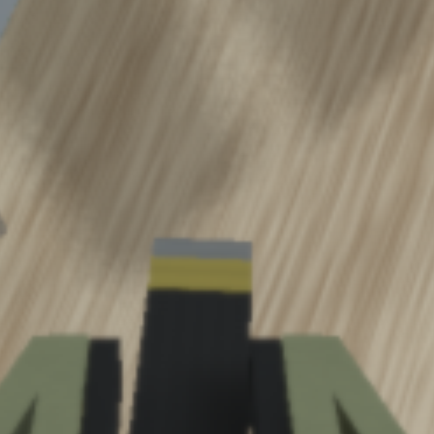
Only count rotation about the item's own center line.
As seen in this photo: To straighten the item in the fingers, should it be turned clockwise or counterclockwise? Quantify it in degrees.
counterclockwise, 2 degrees
